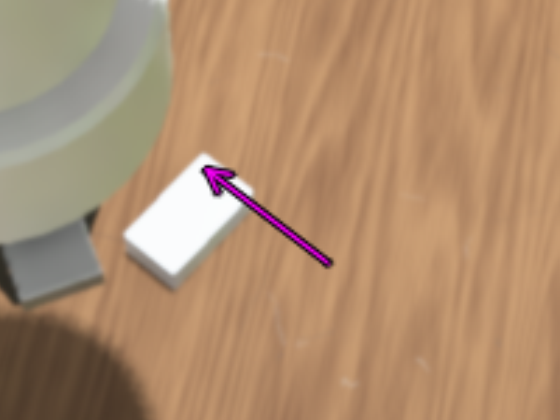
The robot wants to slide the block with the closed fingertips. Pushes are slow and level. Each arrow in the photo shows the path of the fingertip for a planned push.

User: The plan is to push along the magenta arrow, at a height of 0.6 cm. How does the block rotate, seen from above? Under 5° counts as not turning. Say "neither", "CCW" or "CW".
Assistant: CCW
